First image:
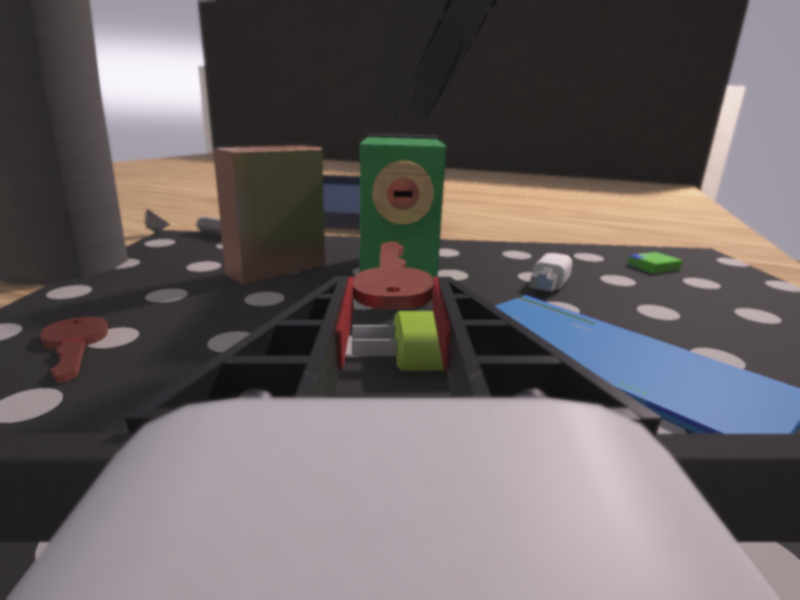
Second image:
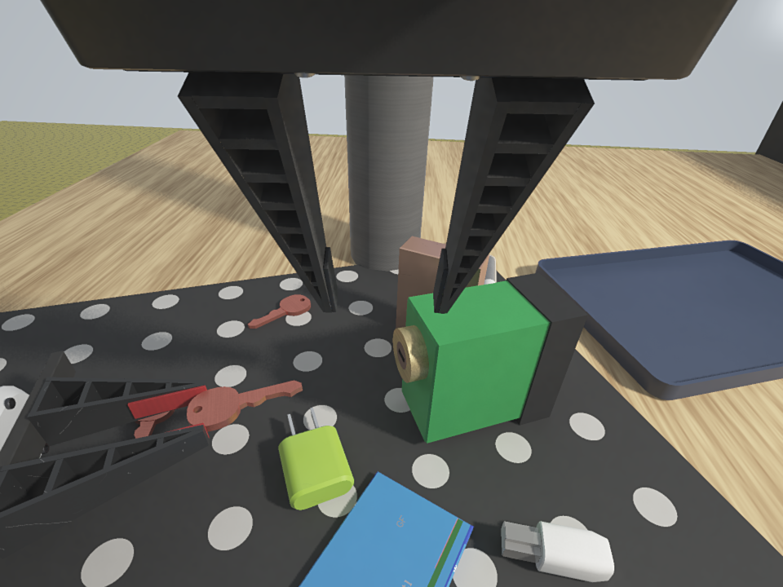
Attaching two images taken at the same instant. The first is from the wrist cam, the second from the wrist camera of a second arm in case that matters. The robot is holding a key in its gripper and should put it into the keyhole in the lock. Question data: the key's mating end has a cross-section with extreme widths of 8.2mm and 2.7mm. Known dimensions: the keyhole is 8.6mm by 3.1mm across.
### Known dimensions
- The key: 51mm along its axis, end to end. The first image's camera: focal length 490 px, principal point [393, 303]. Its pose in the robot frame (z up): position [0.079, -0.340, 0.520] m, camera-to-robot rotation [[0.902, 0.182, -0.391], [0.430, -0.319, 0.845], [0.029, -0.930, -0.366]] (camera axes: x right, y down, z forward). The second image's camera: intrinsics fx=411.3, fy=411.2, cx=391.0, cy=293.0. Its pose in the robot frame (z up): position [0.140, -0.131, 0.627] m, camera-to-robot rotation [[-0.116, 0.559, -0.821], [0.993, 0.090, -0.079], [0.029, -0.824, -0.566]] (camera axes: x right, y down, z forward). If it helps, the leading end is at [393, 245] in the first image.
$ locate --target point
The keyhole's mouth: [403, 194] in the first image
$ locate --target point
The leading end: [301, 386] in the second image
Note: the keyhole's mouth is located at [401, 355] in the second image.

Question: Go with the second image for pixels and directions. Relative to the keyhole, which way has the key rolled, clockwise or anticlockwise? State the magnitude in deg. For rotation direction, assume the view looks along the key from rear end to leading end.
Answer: 2° anticlockwise
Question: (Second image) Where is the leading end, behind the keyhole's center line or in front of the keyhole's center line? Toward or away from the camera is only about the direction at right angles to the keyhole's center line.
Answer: Behind
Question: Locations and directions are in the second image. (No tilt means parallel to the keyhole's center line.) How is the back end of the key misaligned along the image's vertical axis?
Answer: Tilted down
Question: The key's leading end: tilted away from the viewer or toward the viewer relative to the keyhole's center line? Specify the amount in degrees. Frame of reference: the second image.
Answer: 1° toward
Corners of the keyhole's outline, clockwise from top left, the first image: [393, 190], [412, 190], [412, 197], [393, 197]
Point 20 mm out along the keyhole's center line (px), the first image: [403, 201]
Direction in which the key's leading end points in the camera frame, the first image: [0.00, -0.40, 0.92]
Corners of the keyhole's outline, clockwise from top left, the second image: [398, 347], [404, 358], [404, 363], [398, 352]
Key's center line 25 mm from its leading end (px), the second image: [248, 399]
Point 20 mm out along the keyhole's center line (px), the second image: [362, 363]
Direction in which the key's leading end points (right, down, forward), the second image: [0.95, -0.19, 0.26]
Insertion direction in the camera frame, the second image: [0.95, -0.16, 0.28]
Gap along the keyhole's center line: 49.4 mm
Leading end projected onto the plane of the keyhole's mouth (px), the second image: [398, 365]
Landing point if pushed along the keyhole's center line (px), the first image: [394, 217]
